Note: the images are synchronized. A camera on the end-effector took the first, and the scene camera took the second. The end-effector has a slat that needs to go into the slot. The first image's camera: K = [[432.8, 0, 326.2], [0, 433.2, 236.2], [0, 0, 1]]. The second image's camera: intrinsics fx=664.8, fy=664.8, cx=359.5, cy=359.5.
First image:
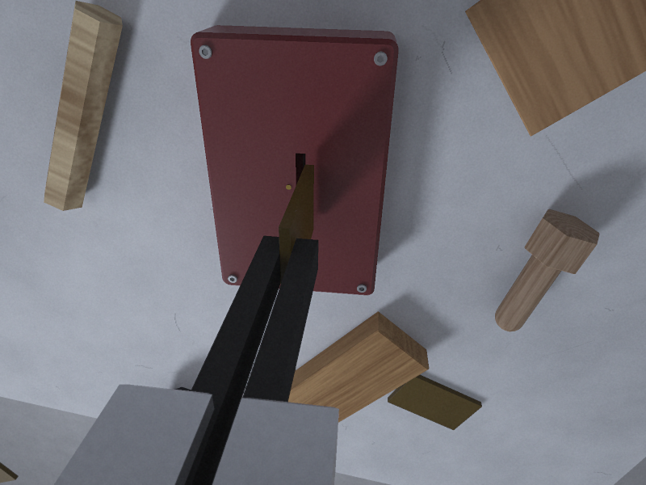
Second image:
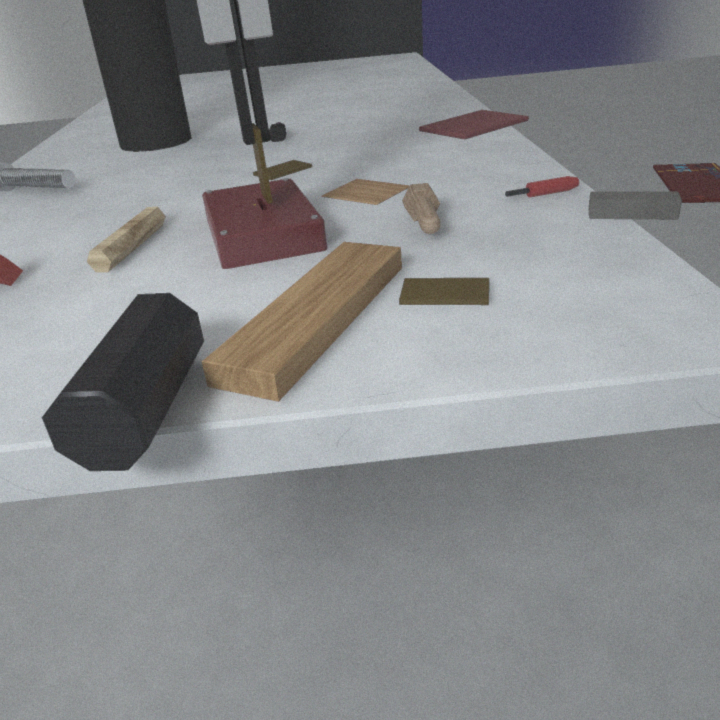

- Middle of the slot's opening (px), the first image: [300, 187]
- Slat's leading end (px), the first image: [309, 198]
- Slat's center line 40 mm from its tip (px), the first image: [289, 257]
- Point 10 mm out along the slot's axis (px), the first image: [296, 199]
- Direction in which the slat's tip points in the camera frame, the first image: [0.11, -0.51, 0.86]
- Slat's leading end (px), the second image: [267, 198]
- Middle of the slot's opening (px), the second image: [261, 204]
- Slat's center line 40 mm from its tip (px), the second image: [256, 136]
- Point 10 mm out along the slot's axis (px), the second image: [259, 189]
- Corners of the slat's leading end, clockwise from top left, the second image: [261, 193], [266, 193], [272, 203], [268, 204]
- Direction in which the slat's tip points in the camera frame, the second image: [0.10, 0.86, 0.50]
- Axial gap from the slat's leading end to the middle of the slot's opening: 4 mm
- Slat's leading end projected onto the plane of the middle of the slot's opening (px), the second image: [267, 204]
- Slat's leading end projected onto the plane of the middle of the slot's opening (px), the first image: [310, 193]
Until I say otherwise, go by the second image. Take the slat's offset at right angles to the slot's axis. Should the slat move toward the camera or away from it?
away
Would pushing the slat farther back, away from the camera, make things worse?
No
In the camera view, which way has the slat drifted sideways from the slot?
To the right
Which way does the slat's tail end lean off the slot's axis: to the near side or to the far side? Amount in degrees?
Far side, 1°
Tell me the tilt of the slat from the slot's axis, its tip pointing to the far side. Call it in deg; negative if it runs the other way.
-1
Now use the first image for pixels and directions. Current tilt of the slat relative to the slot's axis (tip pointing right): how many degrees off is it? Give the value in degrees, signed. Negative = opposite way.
1
